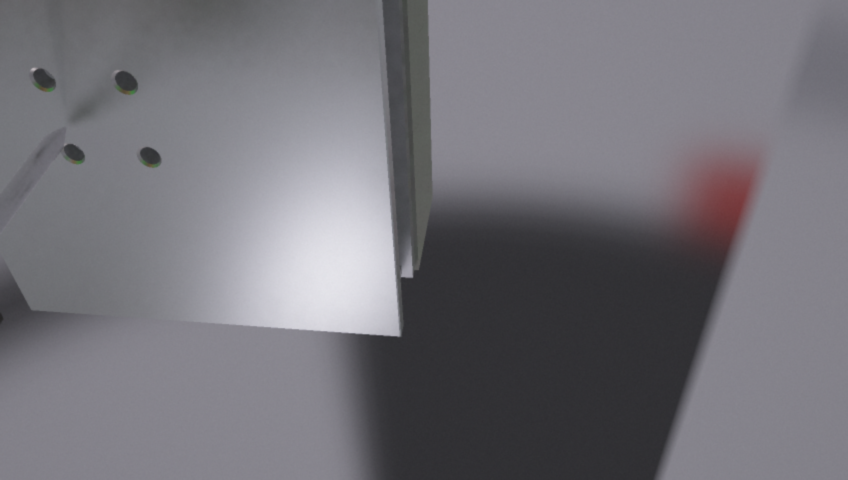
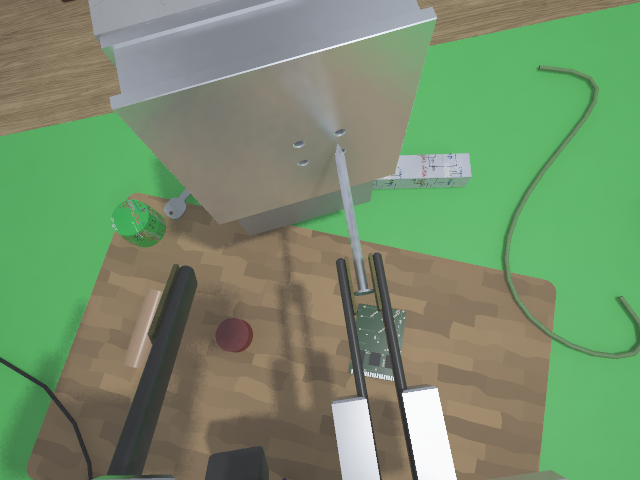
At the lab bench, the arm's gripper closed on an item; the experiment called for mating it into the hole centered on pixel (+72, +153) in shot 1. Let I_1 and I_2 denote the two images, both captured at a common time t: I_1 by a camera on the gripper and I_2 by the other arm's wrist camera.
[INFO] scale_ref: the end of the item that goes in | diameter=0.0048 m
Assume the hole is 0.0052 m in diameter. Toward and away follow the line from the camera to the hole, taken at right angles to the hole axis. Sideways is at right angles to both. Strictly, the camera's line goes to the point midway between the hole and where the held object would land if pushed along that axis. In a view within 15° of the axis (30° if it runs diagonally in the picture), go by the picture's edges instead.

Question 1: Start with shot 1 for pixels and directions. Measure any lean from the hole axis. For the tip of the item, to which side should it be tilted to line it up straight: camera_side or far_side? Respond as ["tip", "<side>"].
["tip", "camera_side"]

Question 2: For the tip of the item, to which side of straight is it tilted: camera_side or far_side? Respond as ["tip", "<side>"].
["tip", "far_side"]

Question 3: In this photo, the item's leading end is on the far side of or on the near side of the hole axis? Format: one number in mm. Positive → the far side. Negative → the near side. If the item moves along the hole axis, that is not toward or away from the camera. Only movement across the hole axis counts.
-6.7

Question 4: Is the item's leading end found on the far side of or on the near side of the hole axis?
near side

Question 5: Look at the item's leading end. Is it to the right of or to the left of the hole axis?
left

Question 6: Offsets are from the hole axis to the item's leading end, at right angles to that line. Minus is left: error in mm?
-5.4 mm
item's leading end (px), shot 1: (65, 127)
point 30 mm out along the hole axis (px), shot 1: (4, 225)
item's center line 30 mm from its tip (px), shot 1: (11, 198)
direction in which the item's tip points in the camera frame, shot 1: [-0.01, -0.63, 0.77]
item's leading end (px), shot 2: (337, 144)
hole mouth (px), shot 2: (340, 132)
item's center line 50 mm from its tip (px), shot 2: (354, 237)
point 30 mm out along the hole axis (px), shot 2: (358, 187)
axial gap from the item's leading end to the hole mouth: 1.2 mm
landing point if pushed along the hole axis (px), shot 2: (337, 142)
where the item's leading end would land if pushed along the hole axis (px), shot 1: (67, 125)
